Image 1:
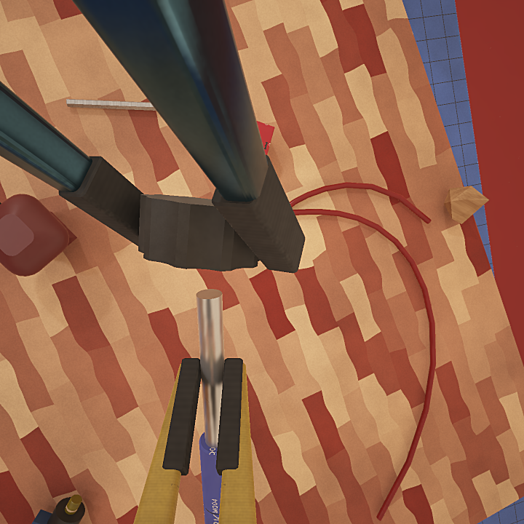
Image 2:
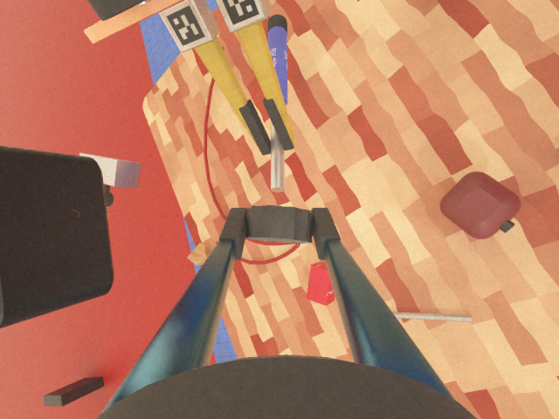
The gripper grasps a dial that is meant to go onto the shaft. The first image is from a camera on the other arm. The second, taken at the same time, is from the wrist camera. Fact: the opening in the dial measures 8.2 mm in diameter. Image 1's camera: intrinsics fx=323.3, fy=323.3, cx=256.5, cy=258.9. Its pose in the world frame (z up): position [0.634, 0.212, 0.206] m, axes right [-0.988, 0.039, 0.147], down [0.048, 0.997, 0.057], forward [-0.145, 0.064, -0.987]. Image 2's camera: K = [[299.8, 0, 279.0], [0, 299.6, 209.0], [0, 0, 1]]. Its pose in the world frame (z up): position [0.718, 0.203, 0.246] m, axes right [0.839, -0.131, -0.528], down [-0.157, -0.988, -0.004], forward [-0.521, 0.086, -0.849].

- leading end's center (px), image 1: (201, 254)
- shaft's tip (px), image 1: (209, 293)
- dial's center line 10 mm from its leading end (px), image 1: (204, 220)
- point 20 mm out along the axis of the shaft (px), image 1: (205, 228)
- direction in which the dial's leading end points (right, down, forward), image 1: [-0.12, 0.97, 0.21]
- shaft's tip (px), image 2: (277, 189)
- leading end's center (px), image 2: (280, 211)
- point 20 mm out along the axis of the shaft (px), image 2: (277, 225)
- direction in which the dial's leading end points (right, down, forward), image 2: [0.07, -0.98, 0.16]
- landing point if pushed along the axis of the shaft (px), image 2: (280, 189)
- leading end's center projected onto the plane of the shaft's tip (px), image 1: (204, 293)
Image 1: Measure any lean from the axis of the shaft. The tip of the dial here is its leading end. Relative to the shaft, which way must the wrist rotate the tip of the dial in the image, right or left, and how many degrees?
Right, 8 degrees
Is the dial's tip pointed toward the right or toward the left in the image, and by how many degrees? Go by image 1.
Toward the left, 8°
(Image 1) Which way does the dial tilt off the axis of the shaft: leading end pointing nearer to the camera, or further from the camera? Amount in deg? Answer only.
nearer, 3°
